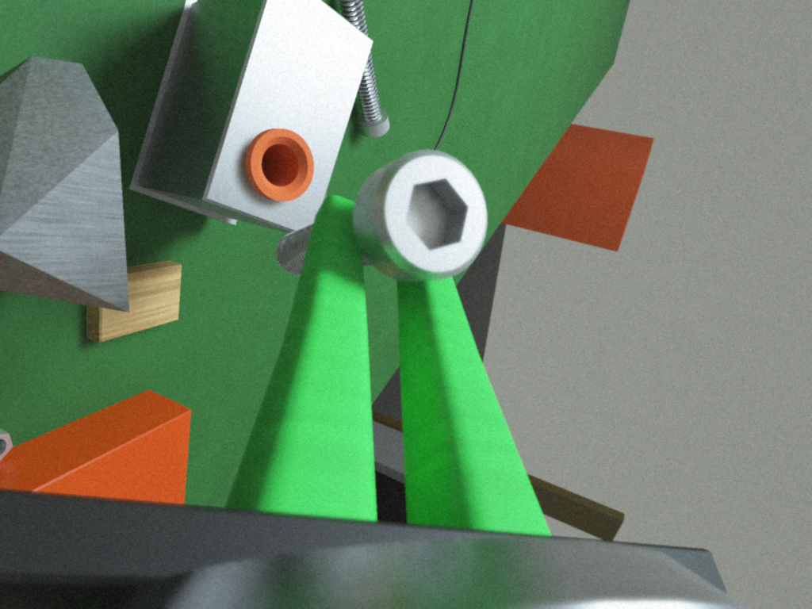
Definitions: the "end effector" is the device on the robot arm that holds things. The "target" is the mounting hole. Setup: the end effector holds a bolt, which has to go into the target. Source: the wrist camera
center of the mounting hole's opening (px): (284, 165)
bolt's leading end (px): (296, 253)
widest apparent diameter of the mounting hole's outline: 43 px
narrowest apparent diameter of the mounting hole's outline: 37 px
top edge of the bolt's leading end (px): (298, 233)
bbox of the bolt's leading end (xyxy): [276, 233, 316, 274]
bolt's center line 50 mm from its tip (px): (363, 235)
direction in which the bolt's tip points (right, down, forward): [-0.44, -0.02, 0.90]
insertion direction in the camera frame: [-0.67, -0.23, 0.70]
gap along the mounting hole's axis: 17 mm
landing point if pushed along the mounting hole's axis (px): (268, 245)
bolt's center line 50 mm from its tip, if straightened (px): (421, 291)
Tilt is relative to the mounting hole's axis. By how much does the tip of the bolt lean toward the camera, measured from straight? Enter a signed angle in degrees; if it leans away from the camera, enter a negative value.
-18°
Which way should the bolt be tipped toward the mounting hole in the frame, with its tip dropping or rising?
rising
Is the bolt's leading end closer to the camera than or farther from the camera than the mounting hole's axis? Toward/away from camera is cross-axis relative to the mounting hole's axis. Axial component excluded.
closer
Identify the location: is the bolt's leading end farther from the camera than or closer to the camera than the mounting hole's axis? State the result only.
closer
